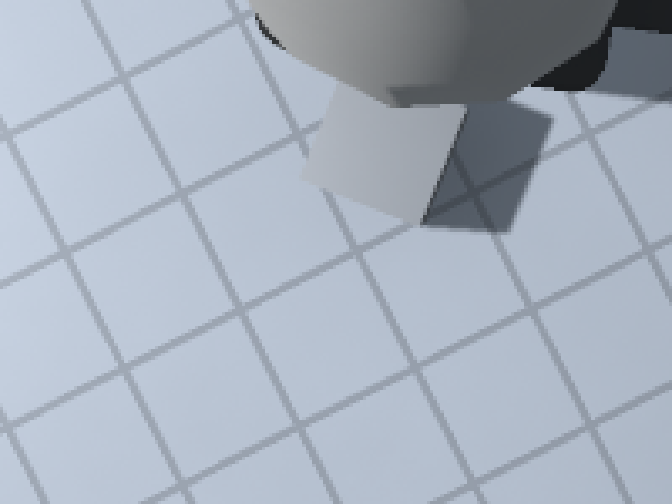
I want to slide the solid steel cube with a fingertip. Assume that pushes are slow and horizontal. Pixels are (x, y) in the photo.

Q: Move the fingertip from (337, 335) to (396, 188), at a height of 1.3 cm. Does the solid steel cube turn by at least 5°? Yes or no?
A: Yes
